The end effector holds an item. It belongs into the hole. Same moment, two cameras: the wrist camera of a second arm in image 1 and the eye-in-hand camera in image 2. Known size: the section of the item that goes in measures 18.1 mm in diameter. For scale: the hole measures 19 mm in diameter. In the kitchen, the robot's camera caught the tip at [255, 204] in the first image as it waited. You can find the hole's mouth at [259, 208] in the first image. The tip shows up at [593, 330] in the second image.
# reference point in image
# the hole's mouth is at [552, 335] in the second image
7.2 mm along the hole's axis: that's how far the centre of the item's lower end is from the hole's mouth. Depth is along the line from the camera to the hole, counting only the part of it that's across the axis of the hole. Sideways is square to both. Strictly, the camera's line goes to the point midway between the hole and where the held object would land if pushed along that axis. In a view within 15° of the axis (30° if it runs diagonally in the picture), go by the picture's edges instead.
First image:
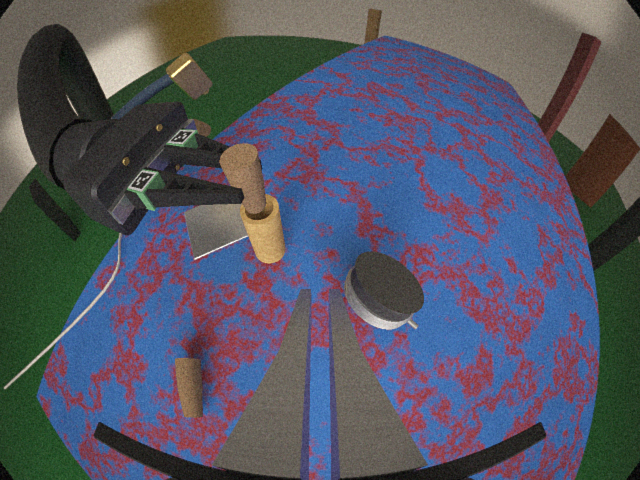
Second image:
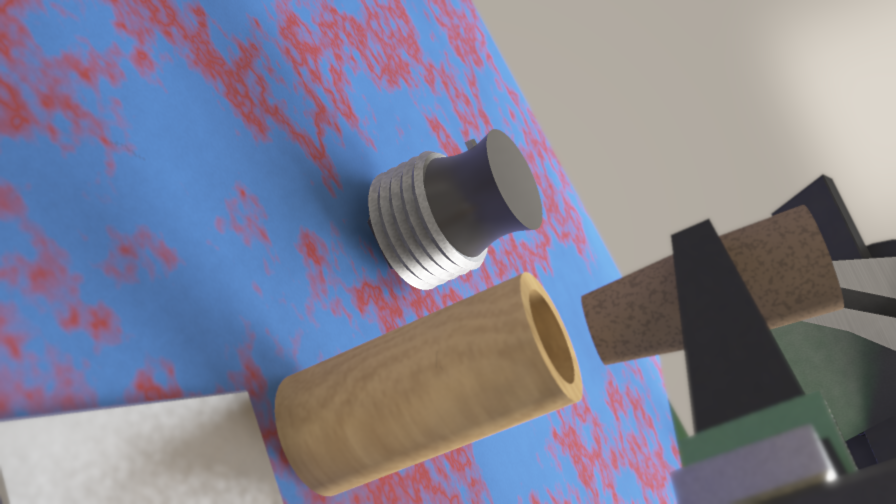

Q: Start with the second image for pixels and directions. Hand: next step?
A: Tilt the item's back end 4° toward the top of the picture and 4° toward the viewer, pivoting on its tip. Move the item 1.9 mm toward the top of the picture and 1.9 mm toward the viewer. Then slide it straight in.
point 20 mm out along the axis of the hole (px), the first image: [253, 187]
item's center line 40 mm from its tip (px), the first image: [239, 158]
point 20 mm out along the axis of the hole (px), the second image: [652, 294]
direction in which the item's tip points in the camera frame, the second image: [-0.91, 0.33, 0.25]
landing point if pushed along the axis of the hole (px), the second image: [558, 344]
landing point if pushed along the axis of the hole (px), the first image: [257, 211]
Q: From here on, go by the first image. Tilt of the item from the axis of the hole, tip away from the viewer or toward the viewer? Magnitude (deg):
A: away, 5°
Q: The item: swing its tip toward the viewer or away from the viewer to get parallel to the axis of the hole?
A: toward
